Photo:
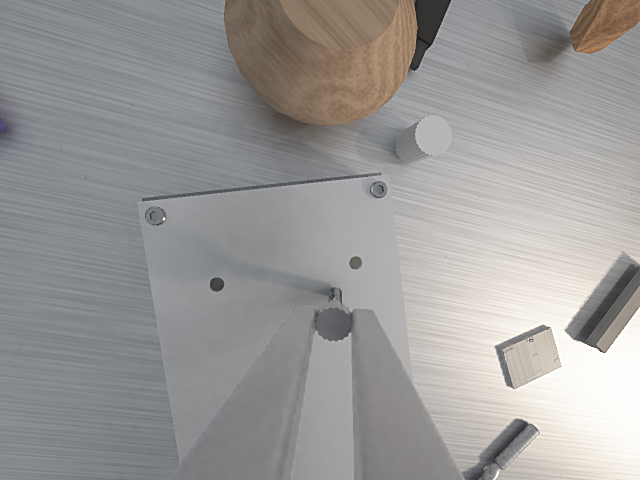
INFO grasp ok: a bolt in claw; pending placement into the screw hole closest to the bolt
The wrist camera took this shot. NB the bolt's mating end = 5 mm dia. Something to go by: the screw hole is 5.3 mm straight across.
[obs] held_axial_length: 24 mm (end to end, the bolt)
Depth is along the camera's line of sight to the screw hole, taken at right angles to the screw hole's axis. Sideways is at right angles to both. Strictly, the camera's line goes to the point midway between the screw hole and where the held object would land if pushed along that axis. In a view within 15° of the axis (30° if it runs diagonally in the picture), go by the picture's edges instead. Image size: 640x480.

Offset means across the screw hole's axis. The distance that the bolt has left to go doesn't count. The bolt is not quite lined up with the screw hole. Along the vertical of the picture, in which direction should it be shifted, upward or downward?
Upward

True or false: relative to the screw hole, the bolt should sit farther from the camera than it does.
True

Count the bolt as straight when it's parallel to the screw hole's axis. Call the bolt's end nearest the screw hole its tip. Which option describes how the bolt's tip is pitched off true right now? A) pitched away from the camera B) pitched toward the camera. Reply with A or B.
A

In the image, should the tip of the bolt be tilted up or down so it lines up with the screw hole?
down

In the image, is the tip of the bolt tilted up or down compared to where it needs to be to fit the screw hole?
up

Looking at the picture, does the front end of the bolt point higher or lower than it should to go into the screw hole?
higher
